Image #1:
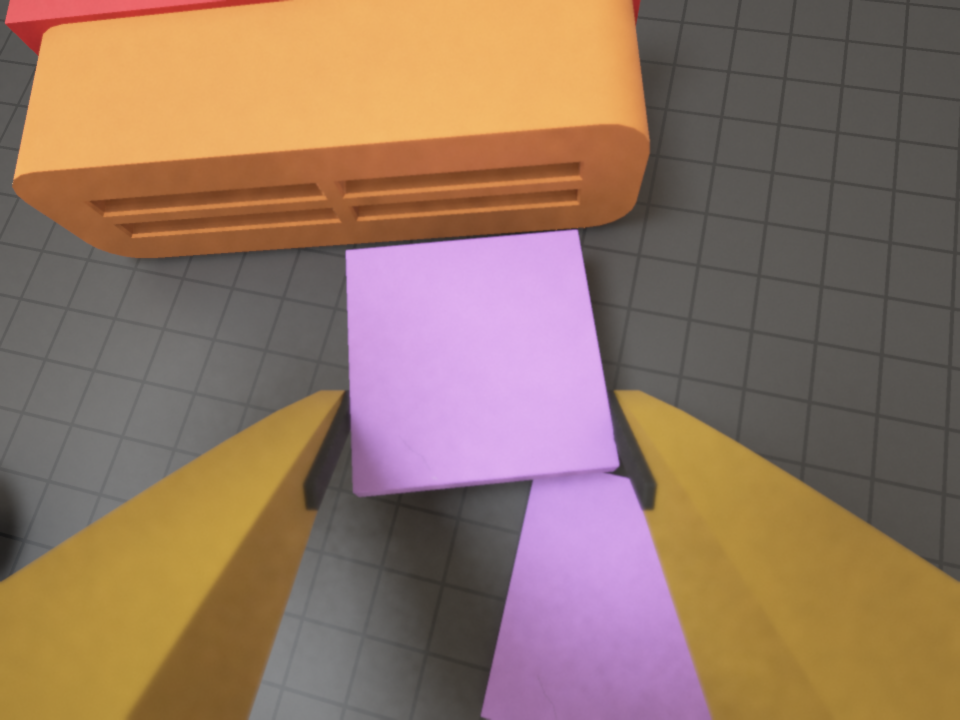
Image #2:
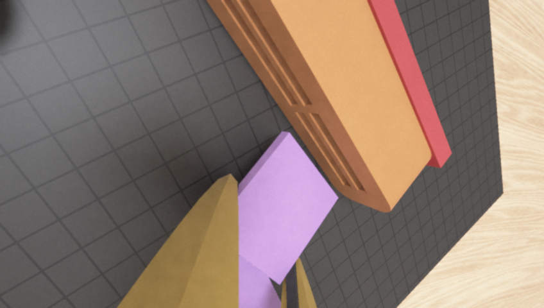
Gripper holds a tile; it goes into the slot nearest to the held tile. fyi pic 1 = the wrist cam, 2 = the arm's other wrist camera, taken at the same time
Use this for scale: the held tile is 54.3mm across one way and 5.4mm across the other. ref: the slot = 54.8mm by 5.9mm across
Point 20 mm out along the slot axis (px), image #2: (301,179)
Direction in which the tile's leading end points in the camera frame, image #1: [-0.10, -0.93, 0.35]
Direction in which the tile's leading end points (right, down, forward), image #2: [0.60, -0.75, 0.28]
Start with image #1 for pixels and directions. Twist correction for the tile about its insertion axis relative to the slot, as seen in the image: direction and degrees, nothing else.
counterclockwise 5°
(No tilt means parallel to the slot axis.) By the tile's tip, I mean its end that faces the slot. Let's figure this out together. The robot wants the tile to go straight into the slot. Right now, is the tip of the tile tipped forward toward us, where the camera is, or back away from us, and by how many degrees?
Back away from us, 4 degrees.
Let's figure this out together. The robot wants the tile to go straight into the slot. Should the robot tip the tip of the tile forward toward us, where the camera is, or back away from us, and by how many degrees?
Forward toward us, 4 degrees.
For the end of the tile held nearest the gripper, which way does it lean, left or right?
right
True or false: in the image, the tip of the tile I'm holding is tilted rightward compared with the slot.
False
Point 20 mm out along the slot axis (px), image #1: (466,281)
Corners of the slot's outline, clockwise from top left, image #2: (296,113), (303,113), (351,187), (343,185)
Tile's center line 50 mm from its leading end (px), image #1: (483,452)
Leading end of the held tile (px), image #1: (462,245)
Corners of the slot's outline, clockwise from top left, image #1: (351,207), (578,190), (577,203), (358,219)
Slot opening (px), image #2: (325,152)
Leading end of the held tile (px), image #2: (312,167)
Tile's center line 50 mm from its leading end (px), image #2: (253,247)
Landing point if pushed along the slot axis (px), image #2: (326,152)
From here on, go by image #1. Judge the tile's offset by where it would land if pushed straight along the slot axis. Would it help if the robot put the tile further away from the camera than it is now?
Yes
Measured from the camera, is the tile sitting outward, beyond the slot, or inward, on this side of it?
Inward
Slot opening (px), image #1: (464,205)
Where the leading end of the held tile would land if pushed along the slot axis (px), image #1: (461,203)
